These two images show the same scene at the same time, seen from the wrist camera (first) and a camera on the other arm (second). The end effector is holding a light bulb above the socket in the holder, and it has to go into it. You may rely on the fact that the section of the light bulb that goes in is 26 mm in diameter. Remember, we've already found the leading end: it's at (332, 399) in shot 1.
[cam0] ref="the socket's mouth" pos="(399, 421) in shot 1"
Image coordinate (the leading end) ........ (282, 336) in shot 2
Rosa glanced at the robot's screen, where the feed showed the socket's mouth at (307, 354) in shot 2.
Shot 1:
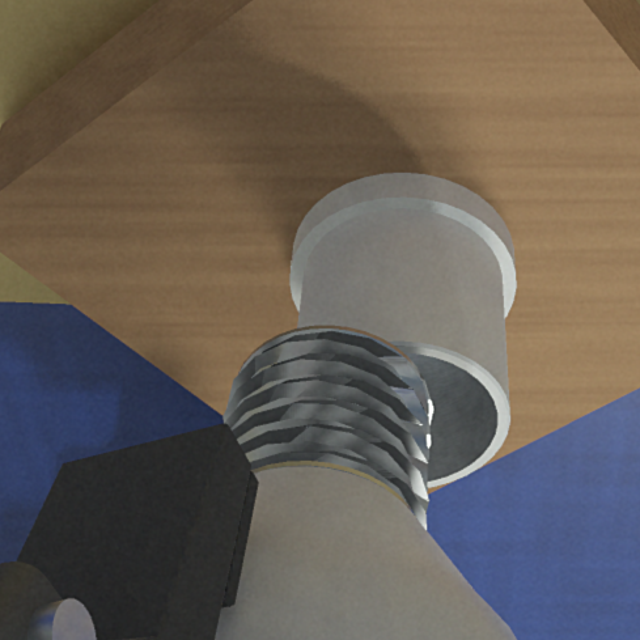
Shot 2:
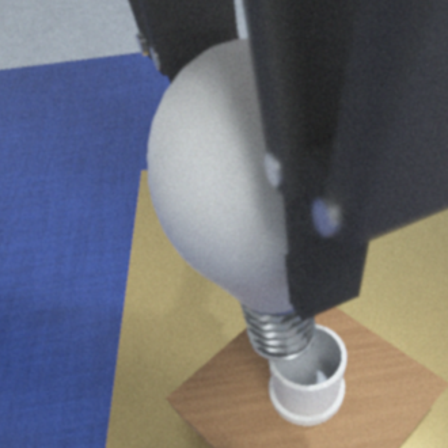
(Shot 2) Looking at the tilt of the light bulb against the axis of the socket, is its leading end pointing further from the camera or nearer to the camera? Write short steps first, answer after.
If it were straight, the light bulb would be seen about 34° from end-on
It's seen about 41° from end-on
Its tail end leans 41 - 34 = 7° further from the camera, so its leading end points nearer to the camera
So: nearer
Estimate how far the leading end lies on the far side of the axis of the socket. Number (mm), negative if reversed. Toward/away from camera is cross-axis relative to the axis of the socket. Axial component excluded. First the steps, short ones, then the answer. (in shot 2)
Shot 2: leading end at (282, 336), socket at (307, 354)
Shot 1: leading end at (332, 399), socket at (399, 421)
Let g be the gap along the axis, d the offset away from shot 2's camera, and s the offset to the right in shot 2
s ≈ -9.3 mm
In shot 2 it looks 6.9 mm out along the axis: 0.51 g + 0.86 d + 0.06 s = 6.9
In shot 1 it looks -2.6 mm out along the axis: 0.75 g - 0.66 d + 0.07 s = -2.6
Solving: g = 3.3 mm, d = 6.7 mm
So: +6.7
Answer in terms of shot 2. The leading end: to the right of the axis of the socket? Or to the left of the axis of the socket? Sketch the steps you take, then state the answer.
Leading end at (282, 336), socket at (307, 354)
Gap along the axis ≈ 3.2 mm
Pushed straight in, it lands at (283, 340)
Its miss has a component of 24.0 px to the left
Scale that way ≈ 2.57 px/mm
Offset = 24.0 / 2.57 = 9.3 mm
So: left
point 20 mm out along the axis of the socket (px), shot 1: (395, 545)
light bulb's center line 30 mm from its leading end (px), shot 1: (307, 579)
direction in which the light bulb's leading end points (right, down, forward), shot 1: [0.01, -0.57, 0.82]
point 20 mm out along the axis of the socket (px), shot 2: (308, 324)
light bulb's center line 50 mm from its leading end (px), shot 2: (266, 215)
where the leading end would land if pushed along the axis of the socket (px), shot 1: (333, 381)
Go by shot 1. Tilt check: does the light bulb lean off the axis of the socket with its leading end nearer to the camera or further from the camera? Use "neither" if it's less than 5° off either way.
further
